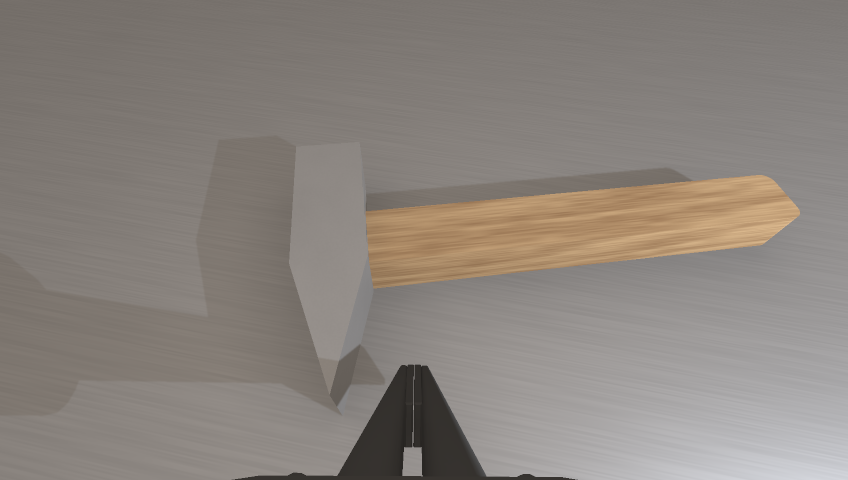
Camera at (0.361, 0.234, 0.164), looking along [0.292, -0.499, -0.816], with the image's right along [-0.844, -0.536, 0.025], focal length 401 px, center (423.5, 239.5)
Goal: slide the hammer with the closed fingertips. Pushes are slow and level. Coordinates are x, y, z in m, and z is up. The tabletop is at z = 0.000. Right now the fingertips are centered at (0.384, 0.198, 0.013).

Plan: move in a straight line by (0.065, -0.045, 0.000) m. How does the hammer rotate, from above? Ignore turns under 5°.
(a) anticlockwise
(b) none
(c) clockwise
b

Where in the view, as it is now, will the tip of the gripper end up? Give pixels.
(351, 223)
